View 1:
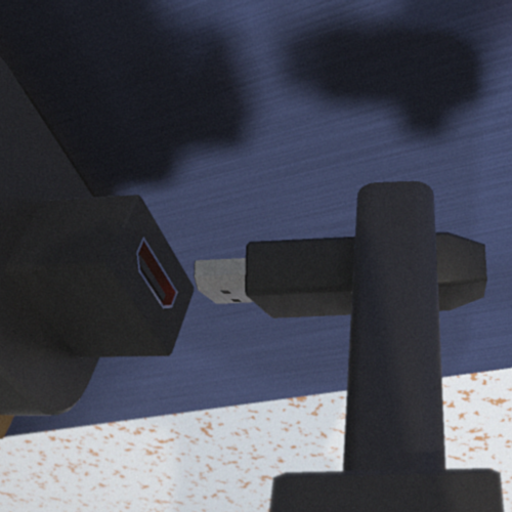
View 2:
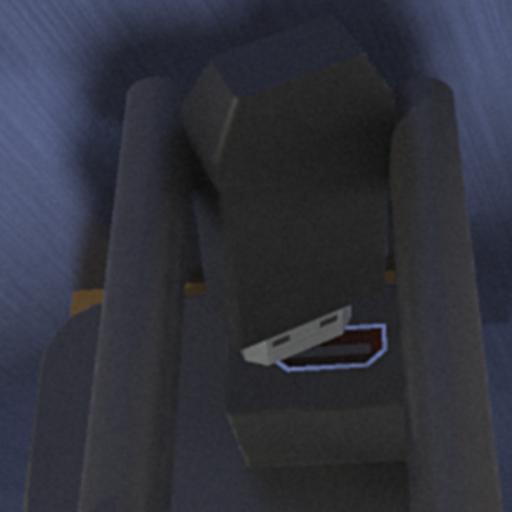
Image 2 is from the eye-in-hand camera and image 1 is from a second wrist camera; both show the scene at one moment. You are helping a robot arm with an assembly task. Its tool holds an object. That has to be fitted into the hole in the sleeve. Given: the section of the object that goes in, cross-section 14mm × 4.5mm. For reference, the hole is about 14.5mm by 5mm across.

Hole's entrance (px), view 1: (156, 277)
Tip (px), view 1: (206, 284)
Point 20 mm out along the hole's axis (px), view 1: (261, 273)
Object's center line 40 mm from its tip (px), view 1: (440, 273)
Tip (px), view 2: (297, 336)
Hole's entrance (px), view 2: (326, 348)
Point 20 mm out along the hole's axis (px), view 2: (310, 271)
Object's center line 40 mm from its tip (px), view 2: (288, 109)
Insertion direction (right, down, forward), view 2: [0.12, 0.57, 0.81]
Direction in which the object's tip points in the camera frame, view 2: [0.03, 0.65, 0.76]
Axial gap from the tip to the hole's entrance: 12 mm
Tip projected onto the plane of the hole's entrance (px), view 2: (308, 378)
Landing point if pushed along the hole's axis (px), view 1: (143, 286)
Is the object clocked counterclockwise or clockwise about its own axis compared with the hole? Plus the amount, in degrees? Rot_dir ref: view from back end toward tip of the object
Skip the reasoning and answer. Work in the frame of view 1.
Counterclockwise, 25.6°
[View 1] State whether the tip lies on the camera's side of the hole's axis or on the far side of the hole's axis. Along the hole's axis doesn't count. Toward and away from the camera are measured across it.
Camera's side
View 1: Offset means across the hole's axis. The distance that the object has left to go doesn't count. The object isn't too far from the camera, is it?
No, it isn't.
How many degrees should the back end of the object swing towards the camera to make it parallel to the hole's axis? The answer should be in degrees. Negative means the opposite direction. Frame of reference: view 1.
+7.6
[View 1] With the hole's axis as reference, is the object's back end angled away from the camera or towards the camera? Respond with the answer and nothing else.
Away
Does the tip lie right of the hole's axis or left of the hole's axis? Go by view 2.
Left
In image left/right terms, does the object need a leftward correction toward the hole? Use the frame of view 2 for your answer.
No
